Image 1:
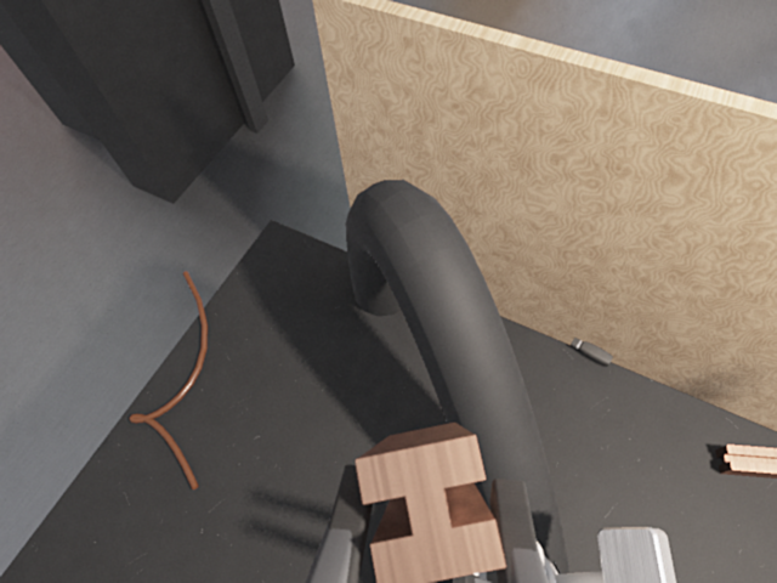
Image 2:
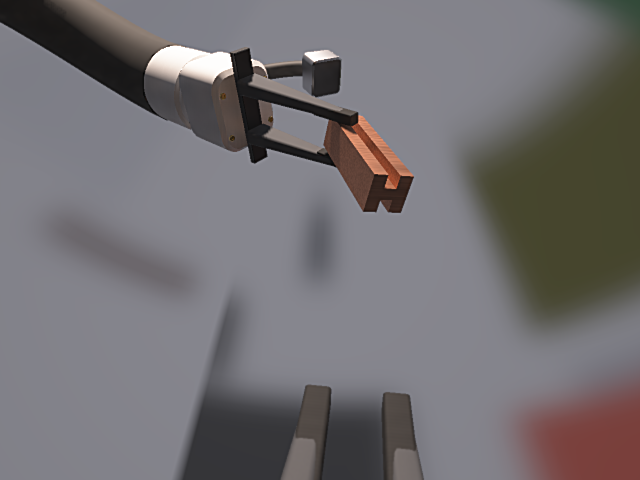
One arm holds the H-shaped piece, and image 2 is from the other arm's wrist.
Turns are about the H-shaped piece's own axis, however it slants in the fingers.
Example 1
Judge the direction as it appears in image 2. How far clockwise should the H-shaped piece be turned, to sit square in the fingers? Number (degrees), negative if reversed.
-16
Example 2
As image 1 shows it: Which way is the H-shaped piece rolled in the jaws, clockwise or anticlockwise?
anticlockwise
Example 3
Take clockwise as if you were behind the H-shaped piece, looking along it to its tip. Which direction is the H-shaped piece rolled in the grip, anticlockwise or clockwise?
anticlockwise
